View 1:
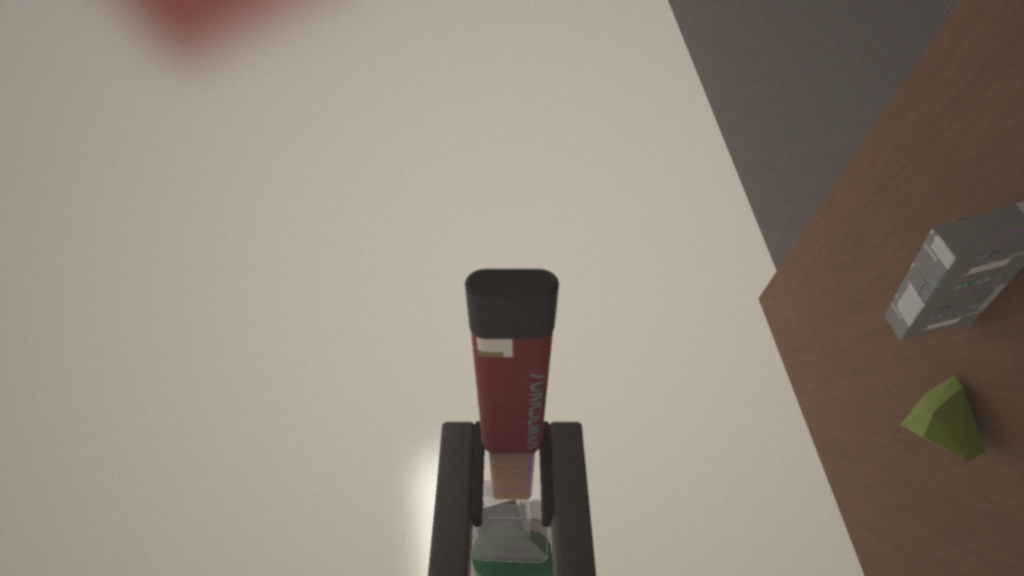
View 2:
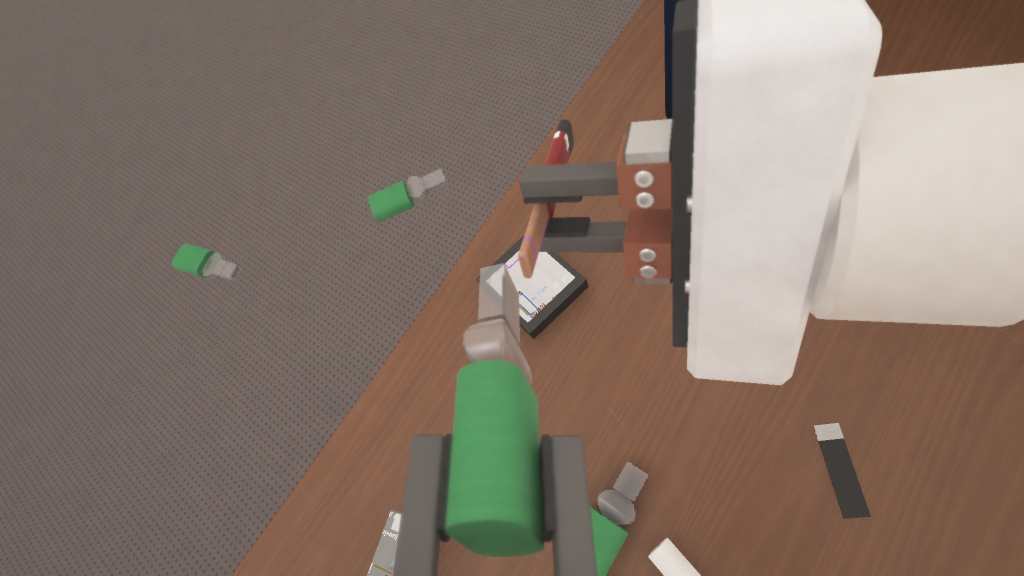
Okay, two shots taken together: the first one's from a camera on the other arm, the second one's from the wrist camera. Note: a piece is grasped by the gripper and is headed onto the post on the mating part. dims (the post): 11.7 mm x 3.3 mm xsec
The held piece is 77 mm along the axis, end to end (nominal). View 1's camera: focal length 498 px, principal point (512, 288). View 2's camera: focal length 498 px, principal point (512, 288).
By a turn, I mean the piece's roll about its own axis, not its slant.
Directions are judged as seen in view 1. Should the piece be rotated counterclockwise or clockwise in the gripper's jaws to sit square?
Counterclockwise

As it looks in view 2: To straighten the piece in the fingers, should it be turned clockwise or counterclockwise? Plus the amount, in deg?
19° clockwise

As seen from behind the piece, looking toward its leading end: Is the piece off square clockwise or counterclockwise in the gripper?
Counterclockwise
